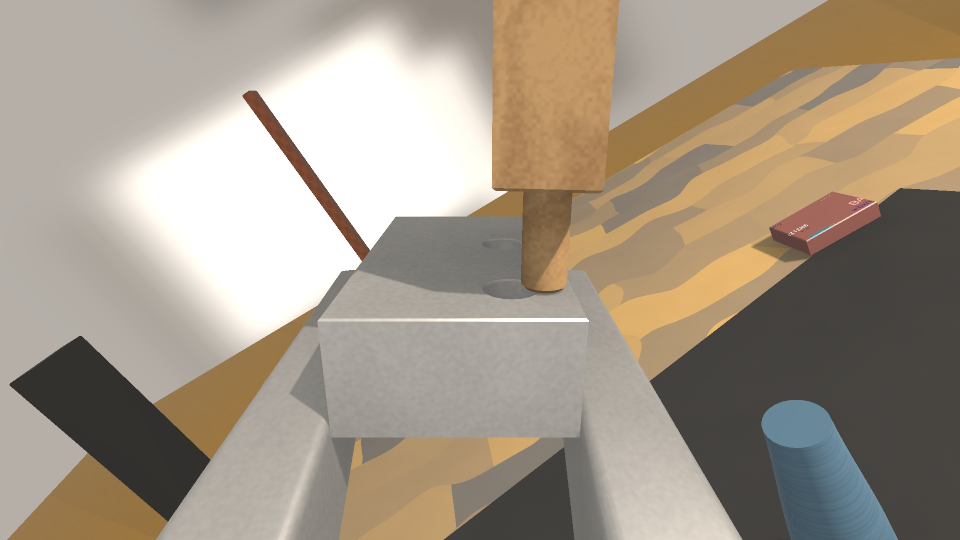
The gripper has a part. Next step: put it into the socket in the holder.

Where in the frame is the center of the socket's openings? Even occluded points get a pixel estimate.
(506, 263)
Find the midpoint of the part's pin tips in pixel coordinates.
(545, 261)
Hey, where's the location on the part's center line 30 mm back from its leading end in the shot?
(555, 53)
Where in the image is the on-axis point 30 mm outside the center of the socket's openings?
(509, 54)
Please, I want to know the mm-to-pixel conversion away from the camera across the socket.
2.0
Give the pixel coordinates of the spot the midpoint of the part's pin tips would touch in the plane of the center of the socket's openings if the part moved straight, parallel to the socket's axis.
(545, 262)
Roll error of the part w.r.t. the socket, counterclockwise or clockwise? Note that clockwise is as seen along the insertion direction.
clockwise
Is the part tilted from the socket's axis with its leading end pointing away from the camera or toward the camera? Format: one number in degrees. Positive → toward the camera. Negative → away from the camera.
0
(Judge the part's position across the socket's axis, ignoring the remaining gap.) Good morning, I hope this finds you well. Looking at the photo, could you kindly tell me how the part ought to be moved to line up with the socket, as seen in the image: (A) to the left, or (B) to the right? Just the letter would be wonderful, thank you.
A
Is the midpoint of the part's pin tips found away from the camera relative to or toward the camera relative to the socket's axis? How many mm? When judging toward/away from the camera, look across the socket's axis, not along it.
away, 0.7 mm
